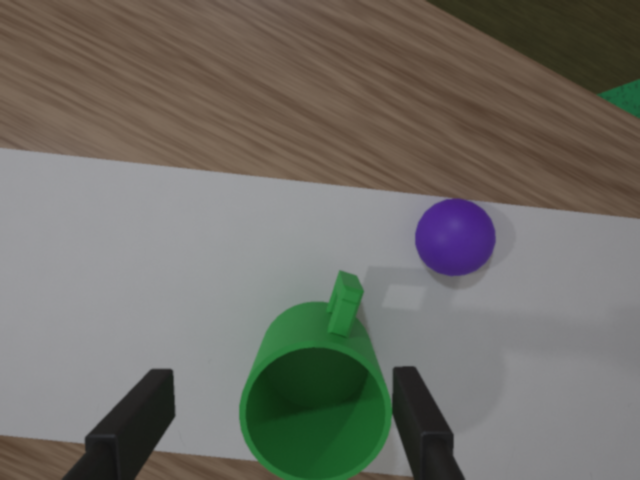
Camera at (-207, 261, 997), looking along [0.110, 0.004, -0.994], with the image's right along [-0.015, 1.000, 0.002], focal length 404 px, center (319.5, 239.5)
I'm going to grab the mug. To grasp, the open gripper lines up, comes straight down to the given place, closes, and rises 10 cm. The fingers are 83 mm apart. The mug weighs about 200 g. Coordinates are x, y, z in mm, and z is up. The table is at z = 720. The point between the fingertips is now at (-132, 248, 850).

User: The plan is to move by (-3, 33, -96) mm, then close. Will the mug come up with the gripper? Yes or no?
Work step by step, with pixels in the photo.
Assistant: Open fingertips: (283, 314) and (418, 313)
Their height above the table: 34 mm
Way in: a finger hits the mug at (274, 356).
Answer: No

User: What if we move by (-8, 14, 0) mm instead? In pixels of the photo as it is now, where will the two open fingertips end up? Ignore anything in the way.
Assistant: (210, 372) and (428, 370)

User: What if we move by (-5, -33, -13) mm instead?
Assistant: (106, 364) and (307, 362)

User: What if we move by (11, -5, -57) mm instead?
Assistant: (203, 359) and (361, 358)

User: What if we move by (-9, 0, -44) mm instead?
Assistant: (206, 332) and (376, 330)

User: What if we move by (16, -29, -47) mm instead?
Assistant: (150, 376) and (316, 374)

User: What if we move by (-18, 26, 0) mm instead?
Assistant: (243, 349) and (463, 346)

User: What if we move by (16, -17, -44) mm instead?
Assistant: (173, 381) and (341, 379)
